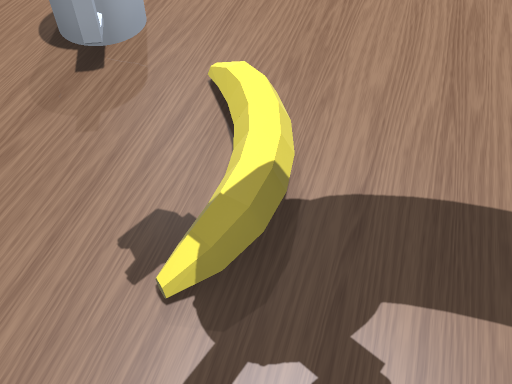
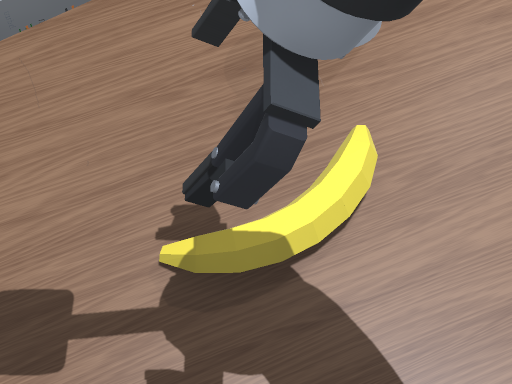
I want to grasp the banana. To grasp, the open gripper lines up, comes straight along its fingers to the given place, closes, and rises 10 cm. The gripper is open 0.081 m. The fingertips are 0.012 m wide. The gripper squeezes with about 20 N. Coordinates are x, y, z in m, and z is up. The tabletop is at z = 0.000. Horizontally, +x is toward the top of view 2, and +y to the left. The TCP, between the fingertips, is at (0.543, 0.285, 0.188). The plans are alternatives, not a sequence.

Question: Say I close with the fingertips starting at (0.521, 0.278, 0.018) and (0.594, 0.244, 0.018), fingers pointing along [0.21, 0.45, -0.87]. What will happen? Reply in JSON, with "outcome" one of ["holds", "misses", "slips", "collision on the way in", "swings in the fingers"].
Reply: {"outcome": "collision on the way in"}

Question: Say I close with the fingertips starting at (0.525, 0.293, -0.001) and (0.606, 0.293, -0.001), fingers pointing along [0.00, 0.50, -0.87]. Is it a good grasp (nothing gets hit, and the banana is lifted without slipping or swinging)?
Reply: No.
